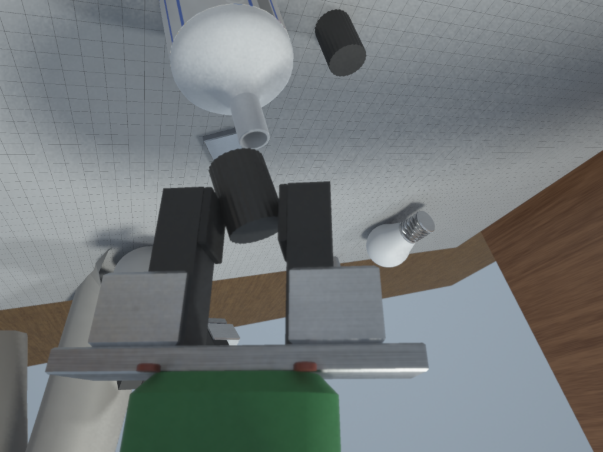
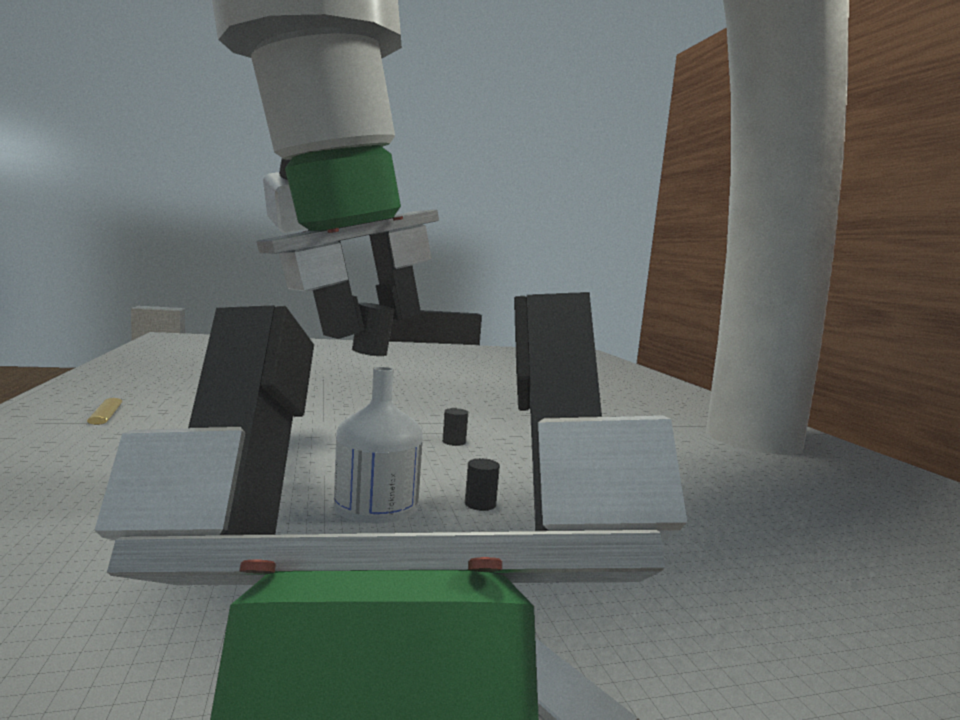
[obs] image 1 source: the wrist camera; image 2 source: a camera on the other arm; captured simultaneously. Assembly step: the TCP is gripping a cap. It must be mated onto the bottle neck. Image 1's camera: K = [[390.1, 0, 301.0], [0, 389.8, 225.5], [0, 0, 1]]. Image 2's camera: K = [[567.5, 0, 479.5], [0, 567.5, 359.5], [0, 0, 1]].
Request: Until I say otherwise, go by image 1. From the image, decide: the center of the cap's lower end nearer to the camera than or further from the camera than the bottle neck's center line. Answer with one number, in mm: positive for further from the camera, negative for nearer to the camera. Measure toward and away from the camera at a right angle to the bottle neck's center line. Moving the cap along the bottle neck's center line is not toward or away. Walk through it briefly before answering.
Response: Image 1: leading end at (236, 164), bottle neck at (254, 140)
Image 2: leading end at (369, 351), bottle neck at (383, 368)
Let g be the gap along the axis, d the offset away from image 1's camera, and s the offset to the right in image 1
s ≈ -7.7 mm
In image 1 it looks 6.0 mm out along the axis: 0.79 g + 0.61 d + 0.02 s = 6.0
In image 2 it looks 8.2 mm out along the axis: 0.98 g - 0.17 d + 0.09 s = 8.2
Solving: g = 8.8 mm, d = -1.4 mm
Answer: -1.4

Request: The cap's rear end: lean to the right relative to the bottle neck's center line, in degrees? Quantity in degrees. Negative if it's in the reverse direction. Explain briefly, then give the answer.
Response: Leading end at (236, 164)
20 mm back along its center line: (255, 220)
If it were straight, that would be at (249, 219)
The difference has a component of 5.1 px to the right
At about 3.37 px/mm, that's 5.1 / 3.37 = 1.5 mm
Its rear end leans asin(1.5 / 20) = 4° that way, so its leading end points to the left
Answer: 4

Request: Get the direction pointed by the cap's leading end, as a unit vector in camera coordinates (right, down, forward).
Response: [-0.34, -0.88, 0.33]

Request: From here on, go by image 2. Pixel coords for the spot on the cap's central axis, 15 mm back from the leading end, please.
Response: (374, 322)

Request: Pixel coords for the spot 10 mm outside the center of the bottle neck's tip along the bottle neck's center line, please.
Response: (384, 349)

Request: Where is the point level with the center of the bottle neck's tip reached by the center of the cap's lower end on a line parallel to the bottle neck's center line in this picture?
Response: (368, 369)

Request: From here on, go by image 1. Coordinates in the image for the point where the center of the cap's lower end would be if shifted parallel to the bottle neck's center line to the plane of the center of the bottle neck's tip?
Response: (231, 143)

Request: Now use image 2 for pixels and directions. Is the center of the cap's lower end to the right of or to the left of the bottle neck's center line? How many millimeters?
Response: Left, 7.5 mm

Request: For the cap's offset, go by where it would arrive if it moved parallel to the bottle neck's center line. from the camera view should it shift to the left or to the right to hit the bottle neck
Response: to the right
